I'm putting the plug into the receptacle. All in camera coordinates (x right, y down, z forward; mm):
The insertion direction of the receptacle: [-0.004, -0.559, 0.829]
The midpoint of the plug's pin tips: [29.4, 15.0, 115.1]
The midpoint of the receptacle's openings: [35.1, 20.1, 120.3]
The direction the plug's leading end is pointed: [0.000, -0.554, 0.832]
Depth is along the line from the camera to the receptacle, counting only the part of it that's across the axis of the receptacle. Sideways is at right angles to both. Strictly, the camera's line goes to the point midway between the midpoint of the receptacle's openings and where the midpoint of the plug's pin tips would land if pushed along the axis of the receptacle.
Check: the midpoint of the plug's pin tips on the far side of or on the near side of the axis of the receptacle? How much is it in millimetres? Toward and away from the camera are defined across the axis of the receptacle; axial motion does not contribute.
near side, 8.8 mm
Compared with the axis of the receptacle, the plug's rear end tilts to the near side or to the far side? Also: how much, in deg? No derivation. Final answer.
0°
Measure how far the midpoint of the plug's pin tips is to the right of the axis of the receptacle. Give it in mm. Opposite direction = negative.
-2.6
